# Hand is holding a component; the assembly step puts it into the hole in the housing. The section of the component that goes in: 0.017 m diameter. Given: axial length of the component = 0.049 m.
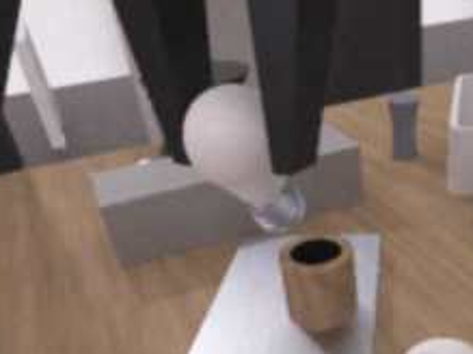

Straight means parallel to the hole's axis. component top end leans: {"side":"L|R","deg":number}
{"side":"L","deg":15}
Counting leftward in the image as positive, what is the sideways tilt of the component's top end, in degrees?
15°
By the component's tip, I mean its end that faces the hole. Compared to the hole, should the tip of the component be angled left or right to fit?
Left.
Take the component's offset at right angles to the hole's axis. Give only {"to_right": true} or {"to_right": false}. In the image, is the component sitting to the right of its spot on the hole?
{"to_right": false}
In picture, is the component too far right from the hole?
No
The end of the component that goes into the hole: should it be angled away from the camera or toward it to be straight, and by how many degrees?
Toward the camera, 26°
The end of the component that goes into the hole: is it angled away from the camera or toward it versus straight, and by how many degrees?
Away from the camera, 26°
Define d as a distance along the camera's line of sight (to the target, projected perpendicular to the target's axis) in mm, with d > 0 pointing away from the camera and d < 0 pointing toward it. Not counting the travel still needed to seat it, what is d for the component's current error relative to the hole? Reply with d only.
9.6
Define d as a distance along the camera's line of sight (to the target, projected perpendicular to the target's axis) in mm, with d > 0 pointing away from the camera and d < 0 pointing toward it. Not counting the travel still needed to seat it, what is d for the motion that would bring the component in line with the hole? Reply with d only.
-9.6
